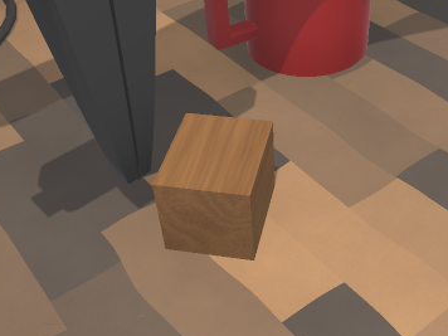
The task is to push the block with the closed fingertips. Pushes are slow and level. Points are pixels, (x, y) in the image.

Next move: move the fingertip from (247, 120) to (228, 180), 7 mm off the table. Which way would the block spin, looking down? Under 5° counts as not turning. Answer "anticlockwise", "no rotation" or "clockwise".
no rotation
